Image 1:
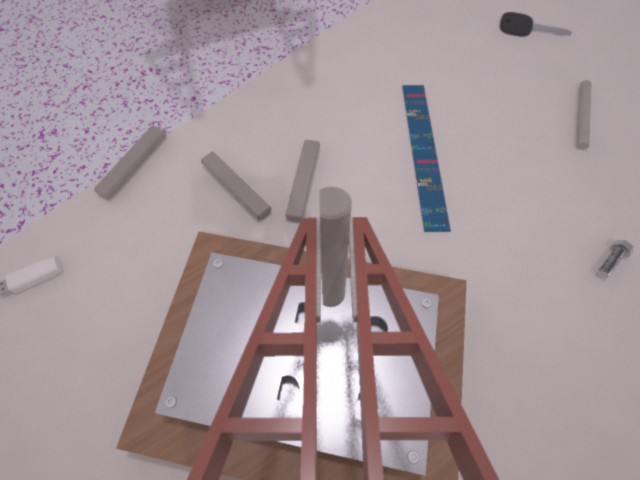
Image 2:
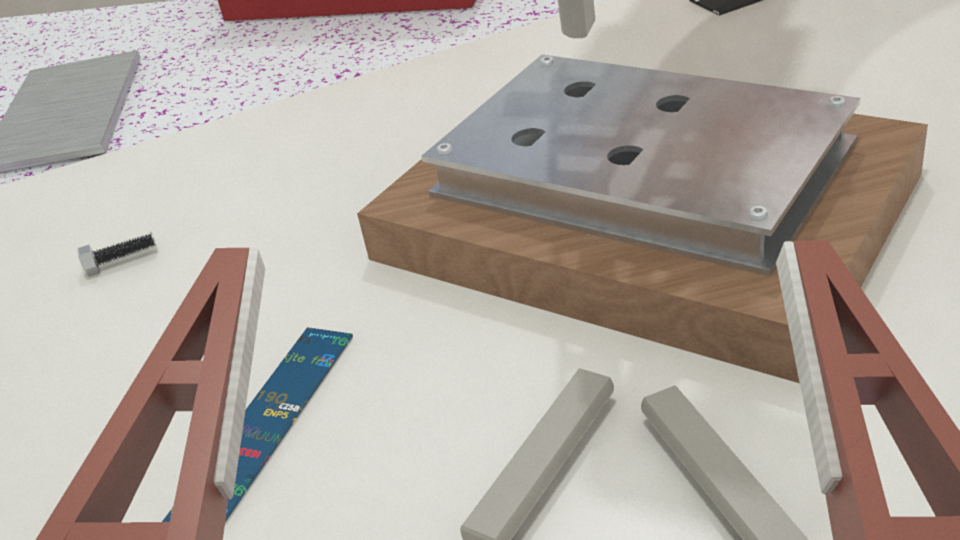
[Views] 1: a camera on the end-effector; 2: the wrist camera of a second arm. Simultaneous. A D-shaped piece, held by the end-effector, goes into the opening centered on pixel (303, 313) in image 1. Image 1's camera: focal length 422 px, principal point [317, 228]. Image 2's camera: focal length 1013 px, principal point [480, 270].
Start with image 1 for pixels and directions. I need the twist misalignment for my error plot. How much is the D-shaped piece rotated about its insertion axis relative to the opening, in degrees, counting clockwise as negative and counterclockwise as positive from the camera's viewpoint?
11.6°
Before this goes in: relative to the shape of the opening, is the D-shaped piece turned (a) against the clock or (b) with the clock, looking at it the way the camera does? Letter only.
a
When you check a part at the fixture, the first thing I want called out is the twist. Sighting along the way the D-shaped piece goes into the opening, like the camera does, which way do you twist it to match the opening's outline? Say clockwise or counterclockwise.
clockwise
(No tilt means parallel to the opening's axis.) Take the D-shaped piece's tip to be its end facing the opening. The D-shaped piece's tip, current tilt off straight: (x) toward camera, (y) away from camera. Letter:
x
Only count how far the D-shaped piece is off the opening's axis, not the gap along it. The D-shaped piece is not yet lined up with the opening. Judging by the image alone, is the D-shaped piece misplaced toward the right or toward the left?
Toward the right
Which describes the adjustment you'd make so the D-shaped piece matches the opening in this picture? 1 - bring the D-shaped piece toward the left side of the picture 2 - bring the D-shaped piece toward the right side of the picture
1
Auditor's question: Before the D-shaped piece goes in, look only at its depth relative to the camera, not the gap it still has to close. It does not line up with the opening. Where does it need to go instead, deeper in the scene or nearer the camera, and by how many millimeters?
Deeper in the scene, 4 mm
